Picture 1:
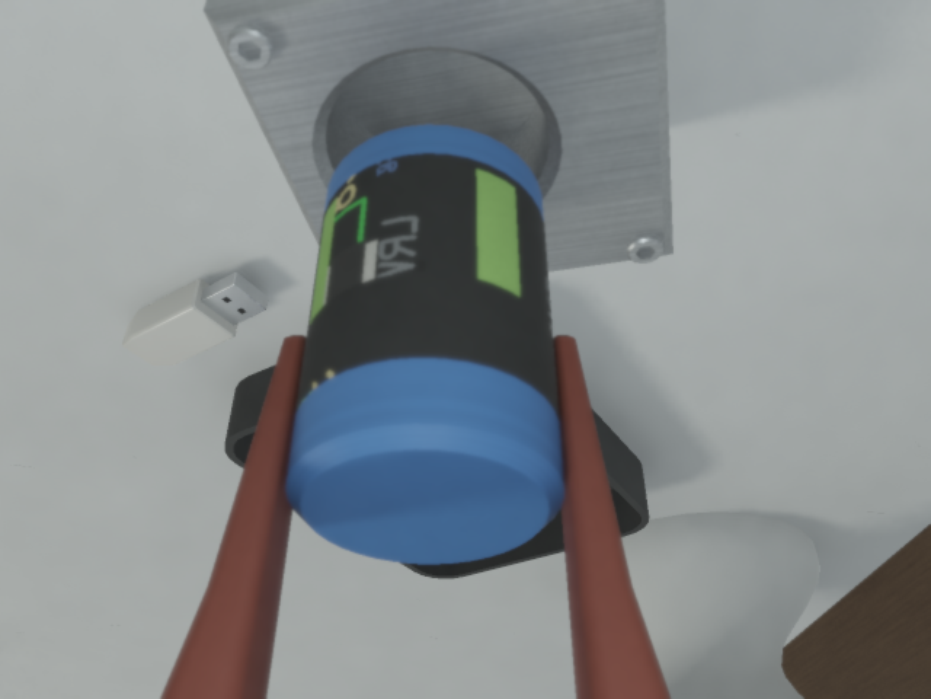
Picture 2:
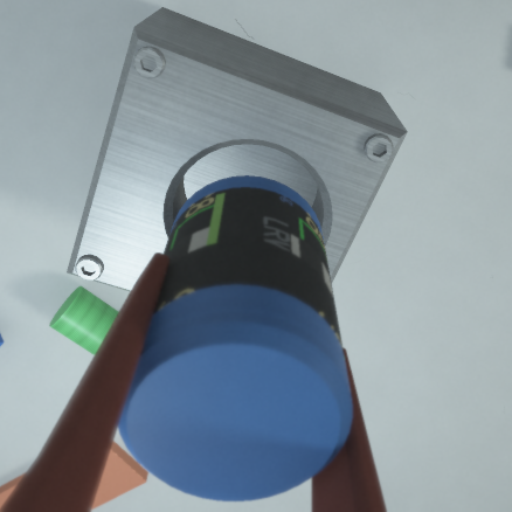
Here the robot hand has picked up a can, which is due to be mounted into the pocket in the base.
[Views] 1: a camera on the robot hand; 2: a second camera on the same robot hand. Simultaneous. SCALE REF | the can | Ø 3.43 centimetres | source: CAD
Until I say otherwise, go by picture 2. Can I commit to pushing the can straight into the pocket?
Yes. It's lined up and straight, so push it straight in.
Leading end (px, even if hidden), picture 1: (435, 203)
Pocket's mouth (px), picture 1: (437, 156)
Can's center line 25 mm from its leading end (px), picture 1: (431, 325)
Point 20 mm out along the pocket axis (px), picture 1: (434, 242)
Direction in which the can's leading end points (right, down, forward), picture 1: [0.00, -0.80, 0.61]
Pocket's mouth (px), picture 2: (248, 219)
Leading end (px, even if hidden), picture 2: (247, 241)
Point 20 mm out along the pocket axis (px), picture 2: (245, 261)
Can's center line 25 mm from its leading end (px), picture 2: (243, 305)
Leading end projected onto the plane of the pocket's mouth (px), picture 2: (249, 219)
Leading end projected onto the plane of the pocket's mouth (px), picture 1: (436, 156)
